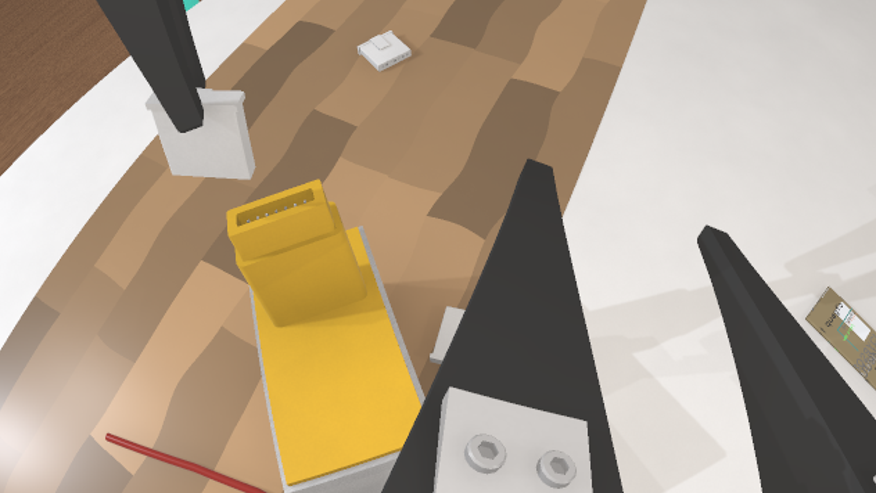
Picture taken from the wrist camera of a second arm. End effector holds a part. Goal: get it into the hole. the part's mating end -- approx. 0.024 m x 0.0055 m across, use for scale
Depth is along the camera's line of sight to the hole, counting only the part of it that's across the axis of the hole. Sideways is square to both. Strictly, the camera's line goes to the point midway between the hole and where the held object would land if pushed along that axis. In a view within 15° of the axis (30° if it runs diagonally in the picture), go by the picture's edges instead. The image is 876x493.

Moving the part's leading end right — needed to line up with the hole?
Yes

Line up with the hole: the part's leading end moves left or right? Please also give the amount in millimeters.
11.4 mm right

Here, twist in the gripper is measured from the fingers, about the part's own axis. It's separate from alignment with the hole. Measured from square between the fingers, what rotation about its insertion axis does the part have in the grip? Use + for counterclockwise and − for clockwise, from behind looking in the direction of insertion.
-20.7°

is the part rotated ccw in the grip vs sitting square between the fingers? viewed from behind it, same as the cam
no

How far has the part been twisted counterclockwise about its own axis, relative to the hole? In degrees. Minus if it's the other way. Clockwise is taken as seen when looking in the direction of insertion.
-21.3

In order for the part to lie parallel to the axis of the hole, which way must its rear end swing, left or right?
Left

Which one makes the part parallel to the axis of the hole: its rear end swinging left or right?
Left

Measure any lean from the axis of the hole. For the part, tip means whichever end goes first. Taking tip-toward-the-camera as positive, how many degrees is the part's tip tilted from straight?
-8.3 degrees

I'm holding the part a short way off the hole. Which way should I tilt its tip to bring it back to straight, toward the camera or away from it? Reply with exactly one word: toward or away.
toward

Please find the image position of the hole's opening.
(274, 207)

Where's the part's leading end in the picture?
(213, 171)

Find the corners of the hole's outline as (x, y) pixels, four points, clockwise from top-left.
(235, 214), (311, 187), (314, 200), (236, 227)

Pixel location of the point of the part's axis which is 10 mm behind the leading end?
(205, 143)

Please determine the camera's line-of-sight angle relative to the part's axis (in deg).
49.9

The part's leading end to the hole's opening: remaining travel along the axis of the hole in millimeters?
18.1 mm

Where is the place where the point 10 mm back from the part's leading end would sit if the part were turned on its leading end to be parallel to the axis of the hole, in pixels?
(199, 142)

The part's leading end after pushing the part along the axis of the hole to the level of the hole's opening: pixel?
(236, 217)

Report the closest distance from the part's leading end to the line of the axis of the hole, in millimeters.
12.0
